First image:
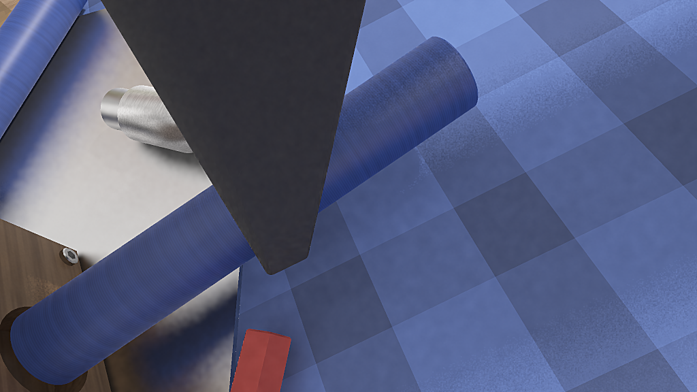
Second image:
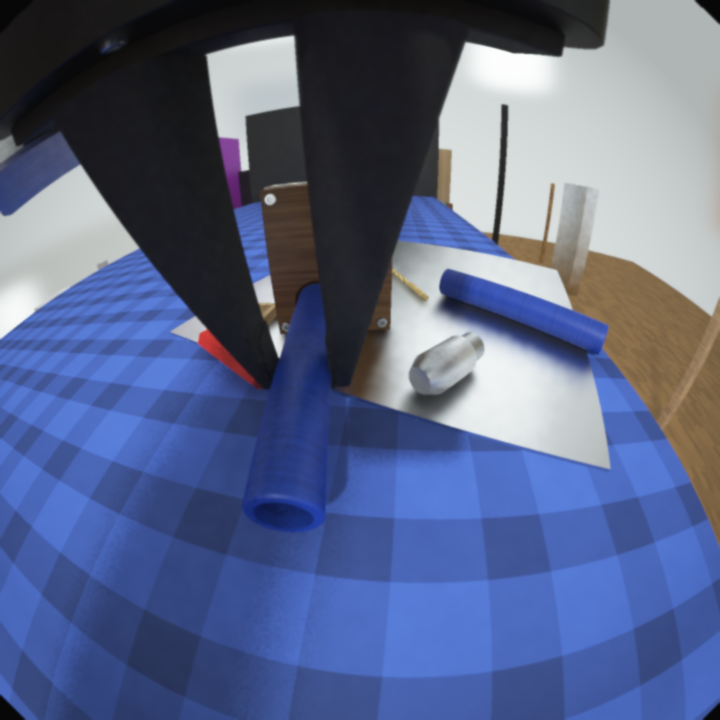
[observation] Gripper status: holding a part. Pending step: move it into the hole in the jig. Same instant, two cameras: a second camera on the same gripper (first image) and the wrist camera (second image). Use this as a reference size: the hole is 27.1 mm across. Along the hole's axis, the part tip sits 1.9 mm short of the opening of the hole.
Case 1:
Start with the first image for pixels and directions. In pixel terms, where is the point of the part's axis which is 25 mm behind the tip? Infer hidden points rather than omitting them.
(130, 291)

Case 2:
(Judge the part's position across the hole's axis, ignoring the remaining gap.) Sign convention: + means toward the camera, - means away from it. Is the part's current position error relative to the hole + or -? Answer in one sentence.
The error is +.

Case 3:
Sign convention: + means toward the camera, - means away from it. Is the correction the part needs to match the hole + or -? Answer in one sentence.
The correction is -.

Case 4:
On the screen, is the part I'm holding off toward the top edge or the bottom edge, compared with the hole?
top

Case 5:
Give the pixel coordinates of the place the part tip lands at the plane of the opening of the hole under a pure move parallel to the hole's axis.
(42, 350)

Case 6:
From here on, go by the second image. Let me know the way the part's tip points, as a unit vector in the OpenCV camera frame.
[-0.05, -0.58, 0.81]

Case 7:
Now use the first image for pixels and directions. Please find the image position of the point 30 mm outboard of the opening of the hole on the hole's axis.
(143, 285)

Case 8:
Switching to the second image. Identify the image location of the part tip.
(317, 301)

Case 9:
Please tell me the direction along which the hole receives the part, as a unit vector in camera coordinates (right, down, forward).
[-0.05, -0.58, 0.81]

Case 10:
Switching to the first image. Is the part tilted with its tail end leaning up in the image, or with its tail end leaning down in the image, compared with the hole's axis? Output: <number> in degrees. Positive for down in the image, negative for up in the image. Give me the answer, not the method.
-0.1

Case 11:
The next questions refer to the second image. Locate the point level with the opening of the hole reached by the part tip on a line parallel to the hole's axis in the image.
(317, 300)

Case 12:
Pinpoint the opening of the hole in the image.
(317, 302)

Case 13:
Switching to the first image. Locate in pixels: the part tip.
(48, 346)

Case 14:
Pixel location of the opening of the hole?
(46, 351)

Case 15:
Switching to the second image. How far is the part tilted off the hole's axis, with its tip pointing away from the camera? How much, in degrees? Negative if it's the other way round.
0.1

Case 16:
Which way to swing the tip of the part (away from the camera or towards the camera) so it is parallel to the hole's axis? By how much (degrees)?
0.1° towards

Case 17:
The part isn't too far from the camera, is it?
No, it isn't.

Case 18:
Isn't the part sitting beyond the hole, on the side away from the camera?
No
